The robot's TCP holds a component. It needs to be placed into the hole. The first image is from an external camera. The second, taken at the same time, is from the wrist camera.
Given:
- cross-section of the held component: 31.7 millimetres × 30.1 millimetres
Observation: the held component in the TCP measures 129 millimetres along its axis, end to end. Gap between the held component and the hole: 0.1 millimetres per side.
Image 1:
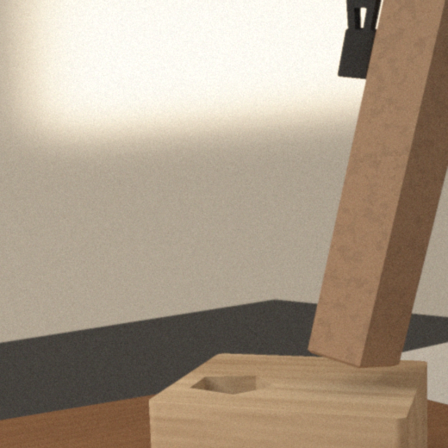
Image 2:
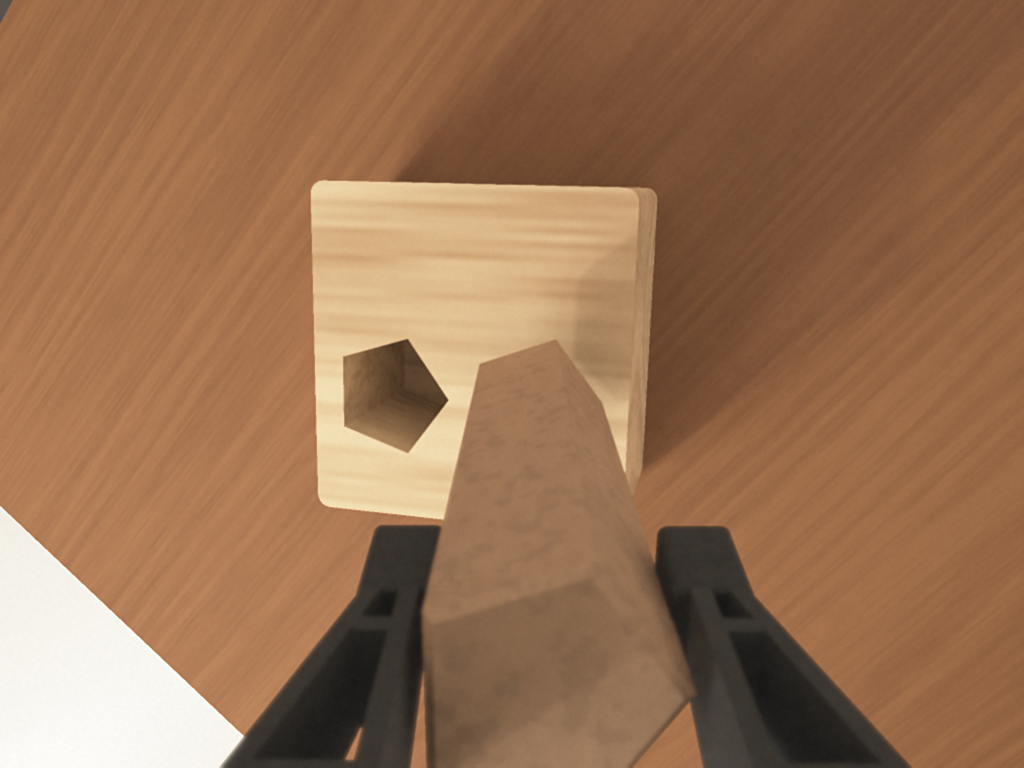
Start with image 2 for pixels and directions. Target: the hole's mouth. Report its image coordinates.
[389, 395]
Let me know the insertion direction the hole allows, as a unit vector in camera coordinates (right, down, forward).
[0.23, -0.20, 0.95]
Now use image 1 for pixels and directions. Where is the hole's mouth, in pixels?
[231, 383]
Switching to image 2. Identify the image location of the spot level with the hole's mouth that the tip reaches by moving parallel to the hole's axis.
[544, 391]
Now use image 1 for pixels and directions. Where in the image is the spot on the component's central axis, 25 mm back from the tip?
[364, 289]
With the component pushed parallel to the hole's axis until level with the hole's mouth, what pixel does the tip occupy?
[350, 387]
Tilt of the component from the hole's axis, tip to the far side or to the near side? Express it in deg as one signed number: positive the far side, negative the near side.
+4
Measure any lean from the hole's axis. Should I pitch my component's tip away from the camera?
No.
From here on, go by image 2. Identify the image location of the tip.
[534, 401]
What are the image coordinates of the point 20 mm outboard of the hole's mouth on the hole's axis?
[361, 412]
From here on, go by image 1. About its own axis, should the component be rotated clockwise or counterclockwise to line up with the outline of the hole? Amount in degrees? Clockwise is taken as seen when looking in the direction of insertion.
clockwise, 1°
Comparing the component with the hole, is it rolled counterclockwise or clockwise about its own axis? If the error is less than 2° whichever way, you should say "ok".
ok
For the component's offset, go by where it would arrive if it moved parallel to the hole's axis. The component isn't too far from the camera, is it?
No, it isn't.
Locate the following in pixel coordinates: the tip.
[349, 355]
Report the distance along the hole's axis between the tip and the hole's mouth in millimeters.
11.8 mm
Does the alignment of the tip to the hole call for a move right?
no
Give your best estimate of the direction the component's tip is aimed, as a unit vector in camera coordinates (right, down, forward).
[-0.12, 0.96, 0.26]
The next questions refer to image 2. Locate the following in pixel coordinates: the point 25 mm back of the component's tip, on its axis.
[535, 429]
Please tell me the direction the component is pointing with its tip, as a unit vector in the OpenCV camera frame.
[0.01, -0.23, 0.97]
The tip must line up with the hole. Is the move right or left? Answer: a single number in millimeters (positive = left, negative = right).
+42.7
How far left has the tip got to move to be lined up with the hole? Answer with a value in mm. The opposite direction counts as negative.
+42.7
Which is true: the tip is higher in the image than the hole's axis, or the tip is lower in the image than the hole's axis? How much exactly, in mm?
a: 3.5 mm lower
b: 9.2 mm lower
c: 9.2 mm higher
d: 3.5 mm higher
d
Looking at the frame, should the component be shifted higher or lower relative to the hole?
Lower
